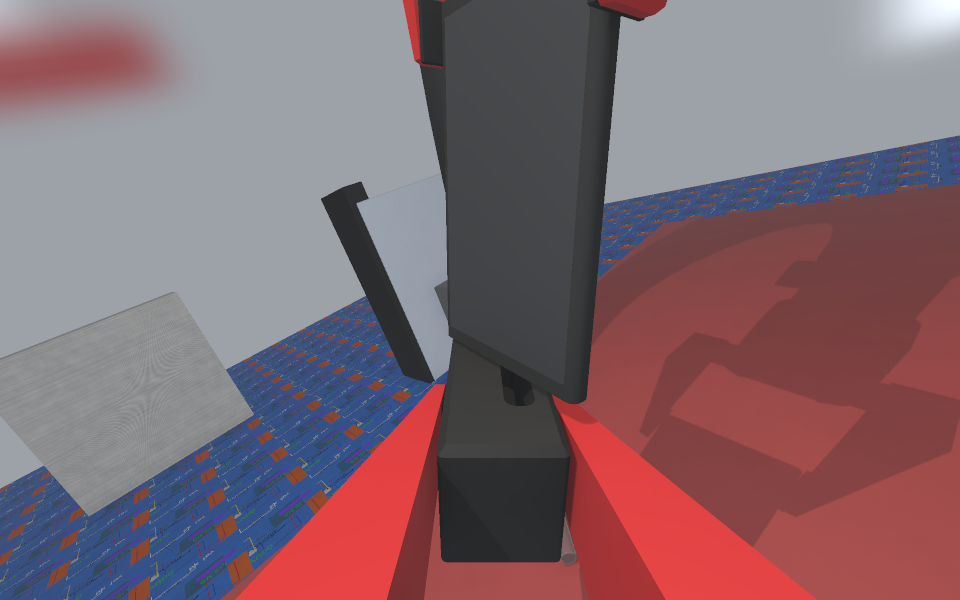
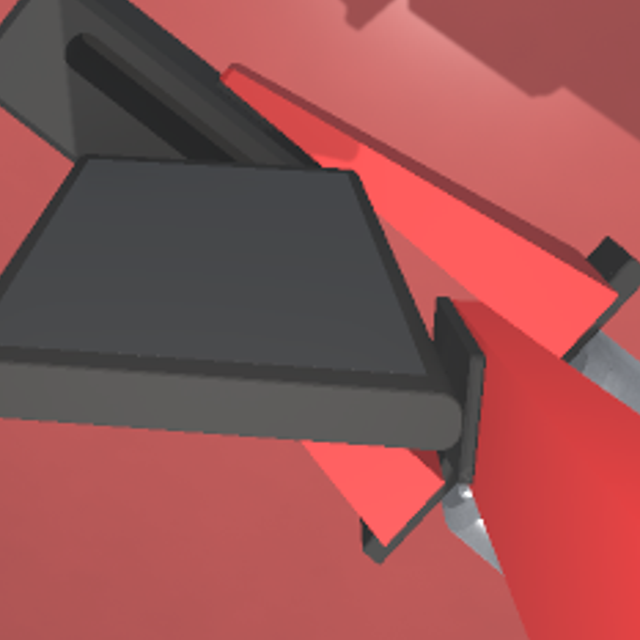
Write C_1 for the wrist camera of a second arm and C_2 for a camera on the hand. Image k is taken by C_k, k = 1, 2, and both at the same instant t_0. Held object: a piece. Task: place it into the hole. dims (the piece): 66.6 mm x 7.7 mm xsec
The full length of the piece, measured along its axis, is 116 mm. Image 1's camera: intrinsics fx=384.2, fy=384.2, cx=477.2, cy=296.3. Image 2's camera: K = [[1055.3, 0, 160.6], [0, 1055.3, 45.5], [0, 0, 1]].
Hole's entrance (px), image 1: (511, 352)
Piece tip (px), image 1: (505, 361)
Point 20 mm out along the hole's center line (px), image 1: (512, 303)
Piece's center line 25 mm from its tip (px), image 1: (507, 291)
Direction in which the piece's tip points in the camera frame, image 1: [0.00, 0.96, 0.27]
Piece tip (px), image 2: (216, 177)
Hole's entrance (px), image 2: (184, 131)
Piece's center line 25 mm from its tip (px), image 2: (213, 206)
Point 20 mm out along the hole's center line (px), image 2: (182, 153)
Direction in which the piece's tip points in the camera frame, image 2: [0.08, -0.13, 0.99]
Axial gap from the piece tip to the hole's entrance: 3.1 mm
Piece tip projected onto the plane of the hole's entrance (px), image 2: (216, 173)
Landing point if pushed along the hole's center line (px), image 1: (505, 369)
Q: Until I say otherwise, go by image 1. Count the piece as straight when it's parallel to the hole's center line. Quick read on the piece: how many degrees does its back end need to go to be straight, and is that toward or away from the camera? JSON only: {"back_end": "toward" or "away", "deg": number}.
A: {"back_end": "toward", "deg": 3}
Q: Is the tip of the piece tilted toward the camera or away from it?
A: toward
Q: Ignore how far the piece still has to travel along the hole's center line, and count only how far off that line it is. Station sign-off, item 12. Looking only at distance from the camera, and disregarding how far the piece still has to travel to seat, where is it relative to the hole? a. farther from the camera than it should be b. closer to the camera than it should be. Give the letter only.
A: b
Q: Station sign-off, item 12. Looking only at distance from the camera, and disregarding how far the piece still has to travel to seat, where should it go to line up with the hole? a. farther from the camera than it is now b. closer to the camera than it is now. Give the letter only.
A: a
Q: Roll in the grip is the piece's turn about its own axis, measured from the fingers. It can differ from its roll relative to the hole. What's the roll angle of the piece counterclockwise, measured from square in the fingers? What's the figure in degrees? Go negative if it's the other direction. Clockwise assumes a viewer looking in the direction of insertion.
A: 0
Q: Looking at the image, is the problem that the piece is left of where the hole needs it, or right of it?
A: It's left of it.
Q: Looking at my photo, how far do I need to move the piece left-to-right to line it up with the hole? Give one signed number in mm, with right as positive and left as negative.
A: +2.0 mm
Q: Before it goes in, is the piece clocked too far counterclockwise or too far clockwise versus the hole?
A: counterclockwise
